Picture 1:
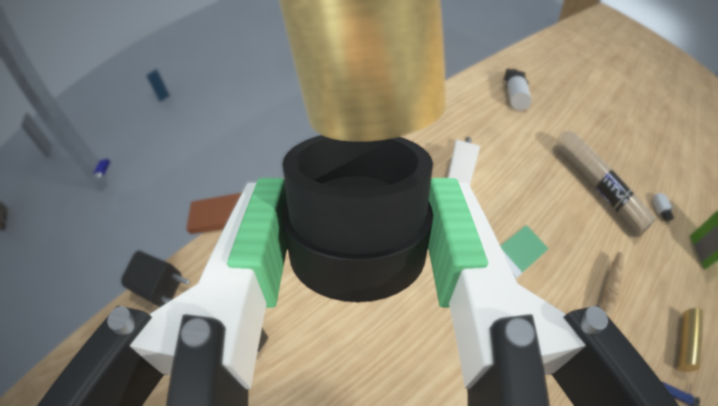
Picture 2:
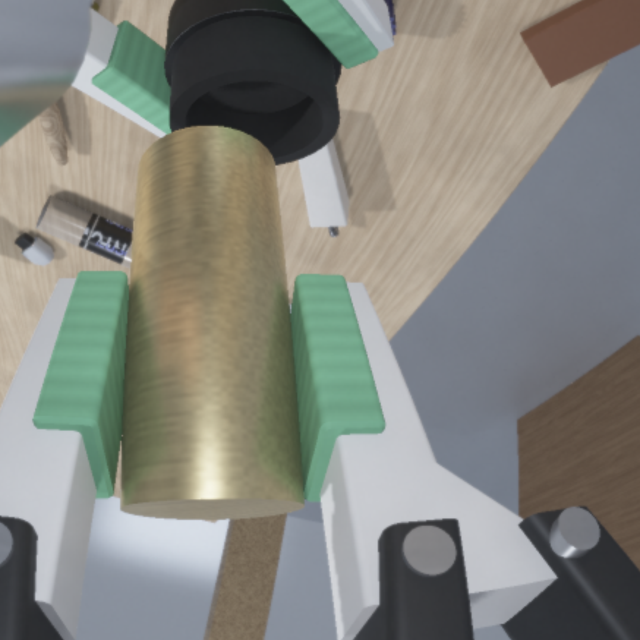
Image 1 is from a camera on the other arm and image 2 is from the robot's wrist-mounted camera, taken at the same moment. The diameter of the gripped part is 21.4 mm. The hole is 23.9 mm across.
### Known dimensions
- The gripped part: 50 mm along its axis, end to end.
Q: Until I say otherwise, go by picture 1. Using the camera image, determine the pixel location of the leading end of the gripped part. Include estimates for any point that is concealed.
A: (376, 106)
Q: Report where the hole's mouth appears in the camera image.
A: (357, 157)
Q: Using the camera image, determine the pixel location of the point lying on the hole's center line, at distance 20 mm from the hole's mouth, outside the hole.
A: (357, 54)
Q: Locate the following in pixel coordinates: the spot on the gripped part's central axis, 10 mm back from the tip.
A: (367, 44)
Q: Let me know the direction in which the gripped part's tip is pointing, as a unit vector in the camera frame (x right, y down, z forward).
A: [0.15, 0.75, 0.65]
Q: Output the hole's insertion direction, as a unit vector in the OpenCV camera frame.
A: [0.00, 0.83, 0.55]
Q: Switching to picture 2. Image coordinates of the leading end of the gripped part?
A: (206, 175)
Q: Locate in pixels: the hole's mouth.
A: (254, 124)
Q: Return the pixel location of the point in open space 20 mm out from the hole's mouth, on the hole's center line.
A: (256, 228)
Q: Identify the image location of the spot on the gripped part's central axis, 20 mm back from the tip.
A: (208, 287)
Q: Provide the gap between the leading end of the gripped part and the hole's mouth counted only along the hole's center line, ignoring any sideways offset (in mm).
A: 12.9
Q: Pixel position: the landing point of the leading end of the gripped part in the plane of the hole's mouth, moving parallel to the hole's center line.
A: (208, 108)
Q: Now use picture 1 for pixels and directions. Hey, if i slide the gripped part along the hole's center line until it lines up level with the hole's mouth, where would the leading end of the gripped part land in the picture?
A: (374, 178)
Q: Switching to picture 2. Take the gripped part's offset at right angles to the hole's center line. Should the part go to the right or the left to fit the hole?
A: It should go to the right.
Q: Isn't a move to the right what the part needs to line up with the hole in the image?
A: Yes
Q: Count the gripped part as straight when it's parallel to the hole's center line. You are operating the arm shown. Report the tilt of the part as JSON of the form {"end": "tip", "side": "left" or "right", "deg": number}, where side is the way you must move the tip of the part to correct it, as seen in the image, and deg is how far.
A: {"end": "tip", "side": "right", "deg": 2}
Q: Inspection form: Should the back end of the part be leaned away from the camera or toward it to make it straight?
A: The back end should be leaned 11° away from the camera.
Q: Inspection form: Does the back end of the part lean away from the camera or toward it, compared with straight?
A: The back end leans 11° toward the camera.
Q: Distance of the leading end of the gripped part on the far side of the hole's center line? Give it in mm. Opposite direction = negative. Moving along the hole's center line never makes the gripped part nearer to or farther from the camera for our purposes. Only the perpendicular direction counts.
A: -4.6
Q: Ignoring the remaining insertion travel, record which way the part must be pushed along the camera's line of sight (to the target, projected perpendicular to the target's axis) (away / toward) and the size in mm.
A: Away, 4.6 mm
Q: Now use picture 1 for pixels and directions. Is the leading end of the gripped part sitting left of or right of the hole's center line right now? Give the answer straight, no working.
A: right
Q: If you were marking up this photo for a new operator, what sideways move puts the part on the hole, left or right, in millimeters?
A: Left, 3.1 mm
